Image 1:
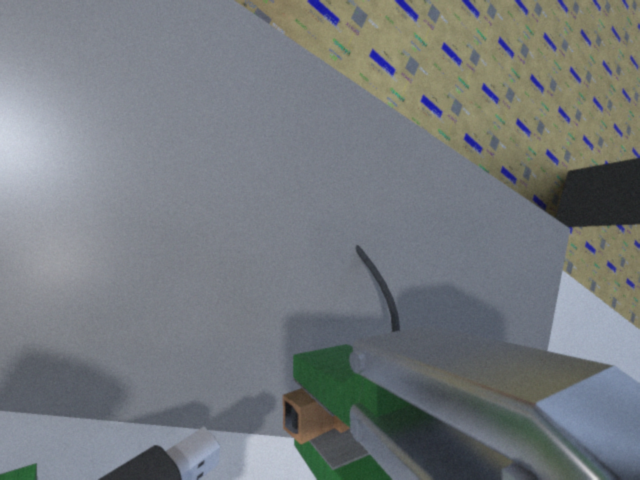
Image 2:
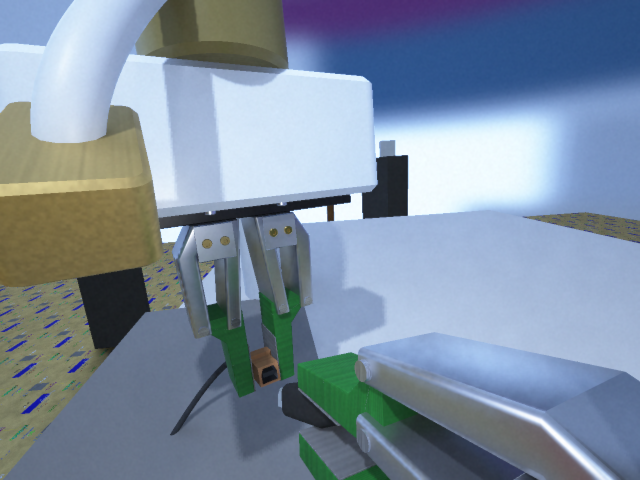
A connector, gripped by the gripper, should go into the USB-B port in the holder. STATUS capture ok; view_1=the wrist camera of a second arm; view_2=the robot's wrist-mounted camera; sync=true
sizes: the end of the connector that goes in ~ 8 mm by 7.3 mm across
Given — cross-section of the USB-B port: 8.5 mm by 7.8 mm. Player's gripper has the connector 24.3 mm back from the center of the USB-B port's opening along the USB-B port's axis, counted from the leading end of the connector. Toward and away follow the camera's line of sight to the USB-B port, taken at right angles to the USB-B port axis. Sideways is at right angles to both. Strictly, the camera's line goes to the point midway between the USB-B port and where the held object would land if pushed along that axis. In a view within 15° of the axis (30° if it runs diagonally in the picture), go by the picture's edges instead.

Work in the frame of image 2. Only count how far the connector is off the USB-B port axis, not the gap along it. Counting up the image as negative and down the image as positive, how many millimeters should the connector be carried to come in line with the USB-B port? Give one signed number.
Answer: -1.6 mm
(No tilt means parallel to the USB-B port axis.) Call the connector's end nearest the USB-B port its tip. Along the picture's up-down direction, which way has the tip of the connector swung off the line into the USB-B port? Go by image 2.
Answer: Downward
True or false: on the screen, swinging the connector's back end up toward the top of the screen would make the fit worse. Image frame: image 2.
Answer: True
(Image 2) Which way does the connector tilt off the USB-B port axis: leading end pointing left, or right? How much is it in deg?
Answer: Left, 2 degrees
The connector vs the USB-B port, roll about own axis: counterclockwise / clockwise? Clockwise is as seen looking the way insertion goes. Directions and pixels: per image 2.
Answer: Clockwise
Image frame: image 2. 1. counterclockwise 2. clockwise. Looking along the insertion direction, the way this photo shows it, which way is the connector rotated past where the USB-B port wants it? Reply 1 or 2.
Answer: 2
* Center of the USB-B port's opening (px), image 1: (291, 418)
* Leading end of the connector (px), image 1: (211, 446)
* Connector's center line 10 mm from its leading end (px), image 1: (175, 472)
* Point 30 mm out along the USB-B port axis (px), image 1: (190, 461)
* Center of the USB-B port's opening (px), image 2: (269, 374)
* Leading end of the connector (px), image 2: (285, 395)
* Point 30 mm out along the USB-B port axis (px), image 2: (291, 397)
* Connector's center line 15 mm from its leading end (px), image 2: (299, 398)
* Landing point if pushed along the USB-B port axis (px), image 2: (268, 377)
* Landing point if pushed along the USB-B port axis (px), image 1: (288, 414)
